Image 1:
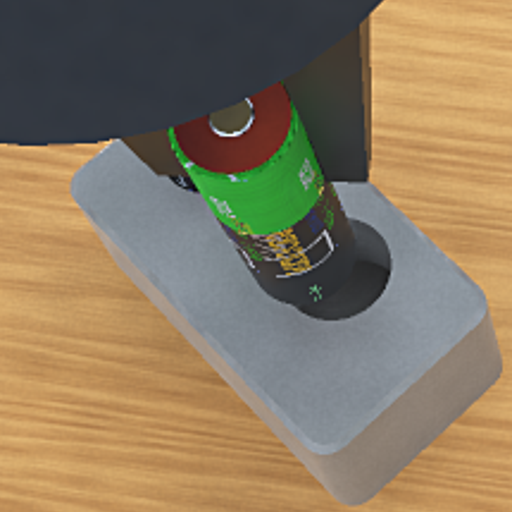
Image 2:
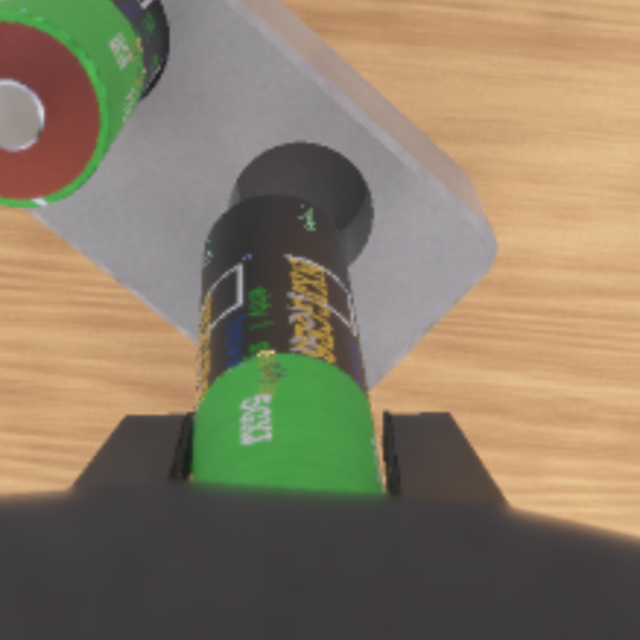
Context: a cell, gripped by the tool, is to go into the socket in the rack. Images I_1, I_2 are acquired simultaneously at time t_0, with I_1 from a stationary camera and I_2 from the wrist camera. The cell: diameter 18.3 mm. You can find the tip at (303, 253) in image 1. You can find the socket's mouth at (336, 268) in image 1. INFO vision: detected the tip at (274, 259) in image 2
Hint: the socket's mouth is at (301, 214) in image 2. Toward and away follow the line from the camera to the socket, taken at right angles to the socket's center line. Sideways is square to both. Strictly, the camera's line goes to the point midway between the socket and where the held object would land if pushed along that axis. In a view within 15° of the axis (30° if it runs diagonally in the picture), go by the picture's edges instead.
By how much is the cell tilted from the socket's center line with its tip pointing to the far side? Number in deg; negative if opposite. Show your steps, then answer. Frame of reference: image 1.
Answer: If it were straight, the cell would be seen about 27° from end-on
It's seen about 19° from end-on
Its rear end leans 27 - 19 = 8° to the near side, so its tip points to the far side
=> +8

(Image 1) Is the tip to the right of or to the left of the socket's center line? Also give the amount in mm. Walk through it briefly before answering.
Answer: Tip at (303, 253), socket at (336, 268)
Gap along the axis ≈ 11.5 mm
Pushed straight in, it lands at (315, 280)
Its miss has a component of 23.7 px left
Scale that way ≈ 5.76 px/mm
Offset = 23.7 / 5.76 = 4.1 mm
=> 4.1 mm left
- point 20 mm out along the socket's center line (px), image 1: (315, 219)
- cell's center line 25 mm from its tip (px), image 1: (279, 207)
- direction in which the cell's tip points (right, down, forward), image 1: [0.02, 0.38, 0.92]
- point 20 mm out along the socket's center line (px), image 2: (299, 261)
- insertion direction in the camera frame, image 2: [0.00, -0.46, 0.89]
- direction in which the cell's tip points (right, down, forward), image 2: [-0.06, -0.57, 0.82]
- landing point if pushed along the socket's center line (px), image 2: (277, 232)

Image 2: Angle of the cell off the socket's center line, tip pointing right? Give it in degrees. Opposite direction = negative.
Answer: -4

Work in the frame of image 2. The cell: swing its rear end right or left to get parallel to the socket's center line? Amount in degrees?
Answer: 4° left
